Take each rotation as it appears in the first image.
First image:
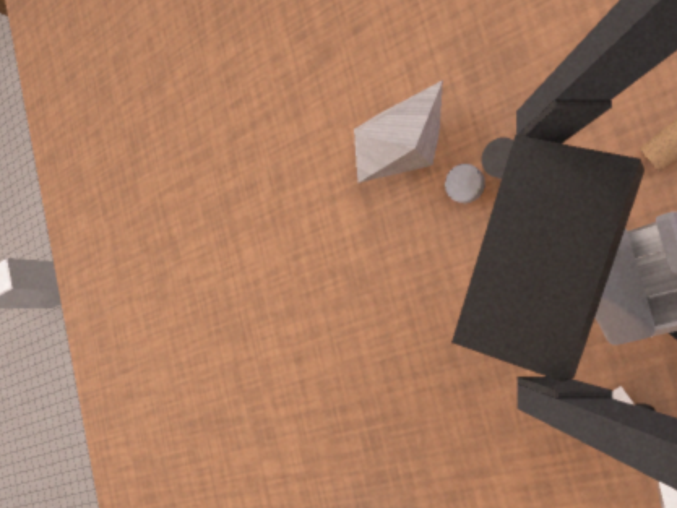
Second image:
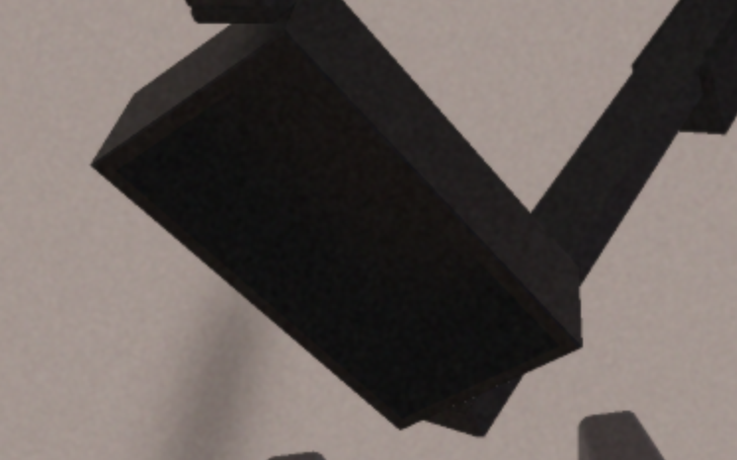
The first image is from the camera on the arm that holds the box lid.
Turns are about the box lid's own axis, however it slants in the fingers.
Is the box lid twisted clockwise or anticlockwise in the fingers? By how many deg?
18° clockwise
